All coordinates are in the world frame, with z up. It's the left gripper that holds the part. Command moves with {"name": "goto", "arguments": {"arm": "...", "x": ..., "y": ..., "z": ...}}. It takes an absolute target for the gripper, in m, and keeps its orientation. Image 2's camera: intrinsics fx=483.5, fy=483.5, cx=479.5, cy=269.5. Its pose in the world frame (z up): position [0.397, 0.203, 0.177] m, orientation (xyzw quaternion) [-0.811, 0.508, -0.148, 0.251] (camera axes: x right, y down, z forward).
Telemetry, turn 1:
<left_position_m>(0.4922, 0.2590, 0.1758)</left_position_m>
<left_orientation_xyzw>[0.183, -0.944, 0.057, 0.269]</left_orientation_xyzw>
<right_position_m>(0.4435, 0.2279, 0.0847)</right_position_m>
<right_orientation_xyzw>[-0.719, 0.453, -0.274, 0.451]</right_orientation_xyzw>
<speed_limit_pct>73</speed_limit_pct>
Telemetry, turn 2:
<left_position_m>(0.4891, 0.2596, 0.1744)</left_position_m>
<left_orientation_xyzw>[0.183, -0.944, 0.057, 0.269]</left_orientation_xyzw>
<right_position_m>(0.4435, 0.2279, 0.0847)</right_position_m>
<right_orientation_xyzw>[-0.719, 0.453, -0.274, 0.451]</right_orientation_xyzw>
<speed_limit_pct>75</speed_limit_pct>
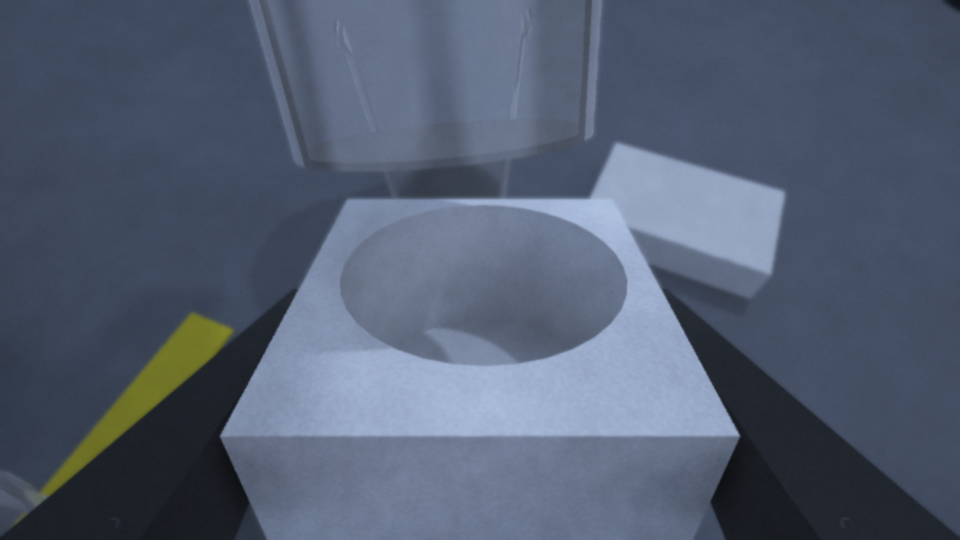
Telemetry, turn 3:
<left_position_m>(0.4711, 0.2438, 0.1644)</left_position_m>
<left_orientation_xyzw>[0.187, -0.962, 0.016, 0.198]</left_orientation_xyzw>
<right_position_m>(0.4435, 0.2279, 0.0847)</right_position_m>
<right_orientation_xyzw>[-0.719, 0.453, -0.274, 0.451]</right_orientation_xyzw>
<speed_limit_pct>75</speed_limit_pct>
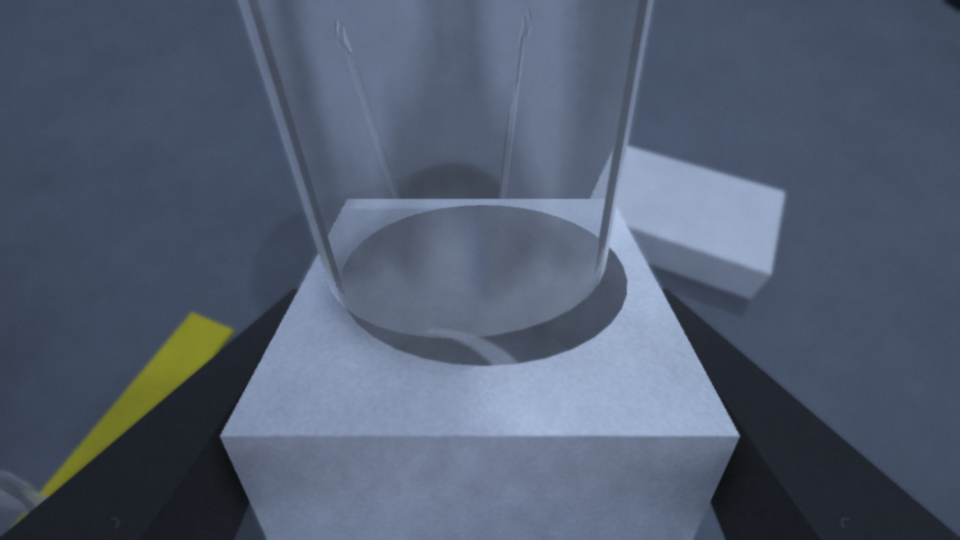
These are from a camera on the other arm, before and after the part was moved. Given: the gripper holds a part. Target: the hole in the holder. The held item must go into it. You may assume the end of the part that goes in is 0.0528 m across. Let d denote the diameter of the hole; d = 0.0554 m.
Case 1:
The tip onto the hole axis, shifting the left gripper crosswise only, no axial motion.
{"name": "goto", "arguments": {"arm": "left", "x": 0.4724, "y": 0.2408, "z": 0.1644}}
